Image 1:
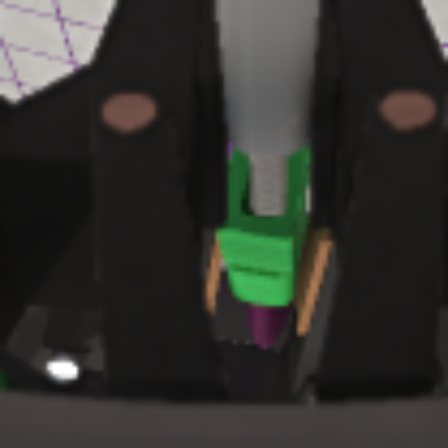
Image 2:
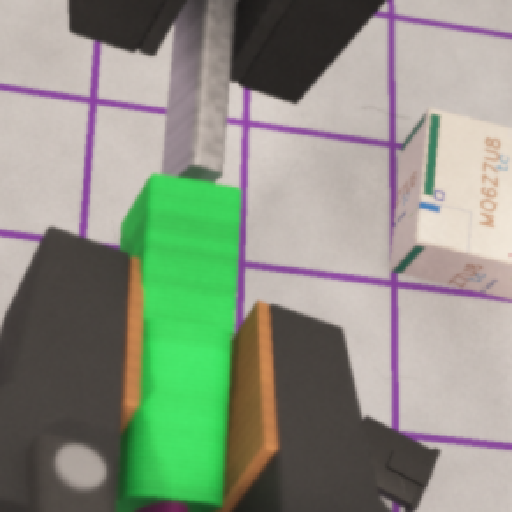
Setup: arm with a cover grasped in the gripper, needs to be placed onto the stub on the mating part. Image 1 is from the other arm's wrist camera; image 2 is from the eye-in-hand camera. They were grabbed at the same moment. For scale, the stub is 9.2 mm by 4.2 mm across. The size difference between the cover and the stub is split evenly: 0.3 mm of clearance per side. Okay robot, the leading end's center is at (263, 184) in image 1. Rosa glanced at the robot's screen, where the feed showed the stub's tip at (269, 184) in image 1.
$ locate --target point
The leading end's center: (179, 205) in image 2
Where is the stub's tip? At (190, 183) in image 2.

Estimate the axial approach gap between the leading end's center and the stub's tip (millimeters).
3 mm
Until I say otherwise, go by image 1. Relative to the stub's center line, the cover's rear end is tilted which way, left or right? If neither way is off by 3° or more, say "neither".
neither
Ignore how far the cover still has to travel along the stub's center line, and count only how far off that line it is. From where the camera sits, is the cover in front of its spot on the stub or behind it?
behind
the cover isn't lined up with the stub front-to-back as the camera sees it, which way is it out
back, away from the camera
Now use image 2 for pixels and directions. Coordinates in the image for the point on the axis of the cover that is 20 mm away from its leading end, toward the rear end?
(167, 375)
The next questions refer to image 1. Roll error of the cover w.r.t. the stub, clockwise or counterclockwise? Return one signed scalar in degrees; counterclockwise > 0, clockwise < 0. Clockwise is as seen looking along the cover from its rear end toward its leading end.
11
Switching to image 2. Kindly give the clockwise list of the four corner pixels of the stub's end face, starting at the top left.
(156, 193), (192, 163), (226, 173), (189, 202)
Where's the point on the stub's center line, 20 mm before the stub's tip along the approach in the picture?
(177, 351)
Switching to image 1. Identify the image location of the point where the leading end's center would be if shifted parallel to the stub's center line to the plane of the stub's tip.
(263, 178)
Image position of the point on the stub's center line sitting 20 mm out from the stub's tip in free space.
(269, 231)
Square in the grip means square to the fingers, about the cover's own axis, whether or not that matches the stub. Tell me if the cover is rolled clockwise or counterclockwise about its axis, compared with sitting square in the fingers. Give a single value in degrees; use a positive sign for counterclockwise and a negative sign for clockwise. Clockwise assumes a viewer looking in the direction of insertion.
6
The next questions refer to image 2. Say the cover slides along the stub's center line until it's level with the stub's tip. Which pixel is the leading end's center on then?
(181, 185)
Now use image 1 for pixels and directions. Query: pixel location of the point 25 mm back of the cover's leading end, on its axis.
(268, 239)
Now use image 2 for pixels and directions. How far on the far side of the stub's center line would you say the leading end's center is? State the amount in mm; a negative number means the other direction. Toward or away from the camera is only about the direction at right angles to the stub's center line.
1
